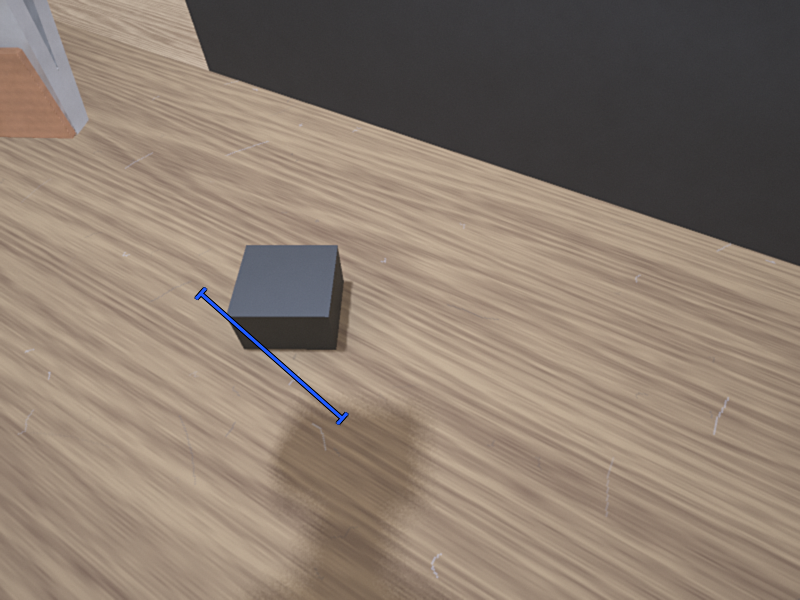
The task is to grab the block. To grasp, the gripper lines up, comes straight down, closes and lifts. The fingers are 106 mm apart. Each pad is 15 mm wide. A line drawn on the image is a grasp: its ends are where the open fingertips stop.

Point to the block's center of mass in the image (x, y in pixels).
(290, 297)
